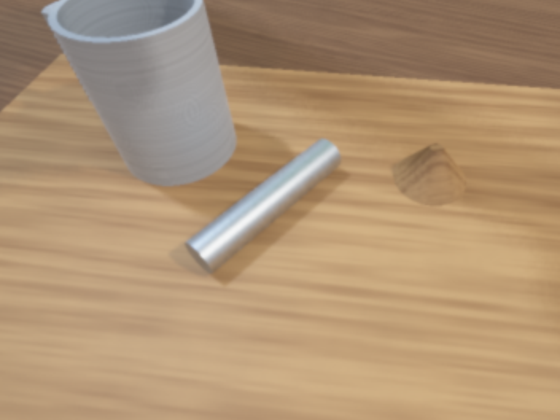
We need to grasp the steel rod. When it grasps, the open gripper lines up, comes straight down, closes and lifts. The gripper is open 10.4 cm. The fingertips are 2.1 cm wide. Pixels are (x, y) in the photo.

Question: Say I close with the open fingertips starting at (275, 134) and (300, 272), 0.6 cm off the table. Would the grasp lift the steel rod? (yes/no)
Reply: yes
